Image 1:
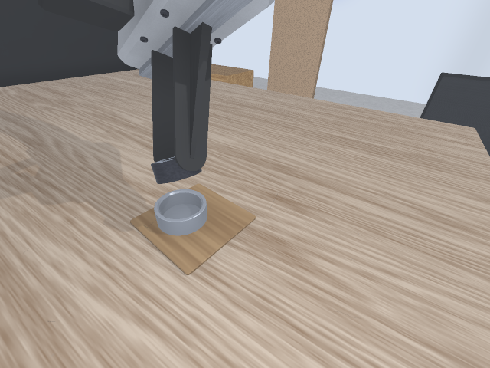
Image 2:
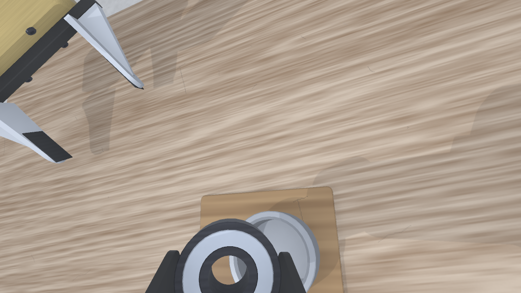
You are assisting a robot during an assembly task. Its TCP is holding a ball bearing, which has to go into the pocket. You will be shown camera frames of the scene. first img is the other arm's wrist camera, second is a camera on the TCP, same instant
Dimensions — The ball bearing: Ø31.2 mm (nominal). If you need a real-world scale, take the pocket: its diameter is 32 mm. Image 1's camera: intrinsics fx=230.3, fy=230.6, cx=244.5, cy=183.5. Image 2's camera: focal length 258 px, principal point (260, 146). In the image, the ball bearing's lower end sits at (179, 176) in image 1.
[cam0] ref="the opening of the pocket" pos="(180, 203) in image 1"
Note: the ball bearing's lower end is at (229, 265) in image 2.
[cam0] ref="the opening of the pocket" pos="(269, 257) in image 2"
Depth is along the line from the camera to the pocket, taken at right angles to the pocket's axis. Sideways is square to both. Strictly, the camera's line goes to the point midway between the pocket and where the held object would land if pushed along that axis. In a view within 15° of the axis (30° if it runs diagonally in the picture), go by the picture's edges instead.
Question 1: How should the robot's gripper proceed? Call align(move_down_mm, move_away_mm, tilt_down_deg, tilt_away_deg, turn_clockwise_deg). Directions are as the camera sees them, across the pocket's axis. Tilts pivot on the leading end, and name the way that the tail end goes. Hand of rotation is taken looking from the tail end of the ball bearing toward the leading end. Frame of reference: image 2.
align(2.7, -5.2, -13, 22, 0)
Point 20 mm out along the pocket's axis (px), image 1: (177, 182)
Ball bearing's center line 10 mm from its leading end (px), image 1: (175, 162)
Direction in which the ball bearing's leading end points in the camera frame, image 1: [0.23, 0.94, 0.24]
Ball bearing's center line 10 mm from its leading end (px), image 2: (228, 274)
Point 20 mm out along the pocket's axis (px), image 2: (253, 264)
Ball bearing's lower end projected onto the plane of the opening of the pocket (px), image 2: (257, 255)
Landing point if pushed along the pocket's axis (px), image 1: (184, 207)
